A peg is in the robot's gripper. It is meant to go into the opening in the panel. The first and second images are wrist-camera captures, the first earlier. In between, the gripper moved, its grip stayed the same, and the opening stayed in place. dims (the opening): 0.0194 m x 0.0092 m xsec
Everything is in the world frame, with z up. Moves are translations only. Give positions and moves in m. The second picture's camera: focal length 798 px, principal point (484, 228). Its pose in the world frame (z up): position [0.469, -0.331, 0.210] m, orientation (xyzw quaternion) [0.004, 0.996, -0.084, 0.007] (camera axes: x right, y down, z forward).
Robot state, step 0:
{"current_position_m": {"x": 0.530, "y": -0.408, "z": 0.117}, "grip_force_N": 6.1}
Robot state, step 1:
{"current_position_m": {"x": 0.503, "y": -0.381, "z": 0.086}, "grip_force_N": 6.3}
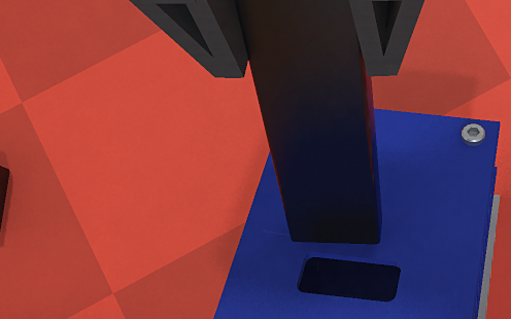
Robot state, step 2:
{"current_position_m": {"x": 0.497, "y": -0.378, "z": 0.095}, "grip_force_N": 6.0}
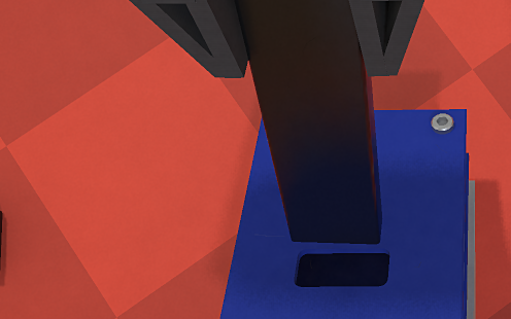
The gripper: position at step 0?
{"x": 0.530, "y": -0.408, "z": 0.117}
